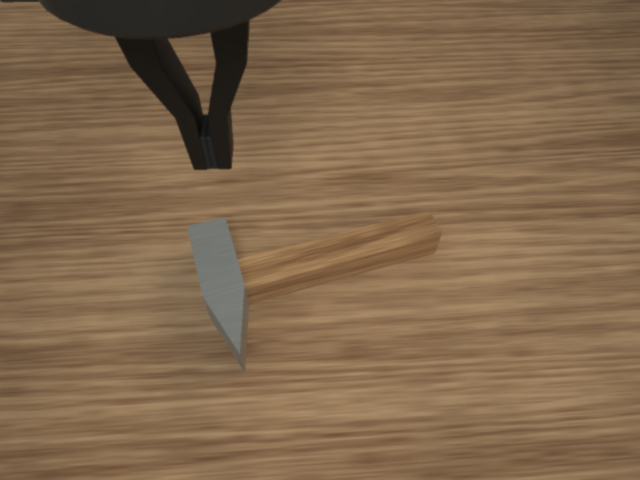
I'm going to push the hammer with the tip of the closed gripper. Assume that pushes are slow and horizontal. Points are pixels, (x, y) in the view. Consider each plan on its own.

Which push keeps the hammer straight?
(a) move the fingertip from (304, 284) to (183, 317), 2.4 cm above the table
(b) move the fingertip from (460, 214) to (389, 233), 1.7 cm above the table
(b)

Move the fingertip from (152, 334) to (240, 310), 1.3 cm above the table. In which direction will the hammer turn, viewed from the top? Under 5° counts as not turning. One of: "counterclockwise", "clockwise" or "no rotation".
counterclockwise

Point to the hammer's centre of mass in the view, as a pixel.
(231, 278)
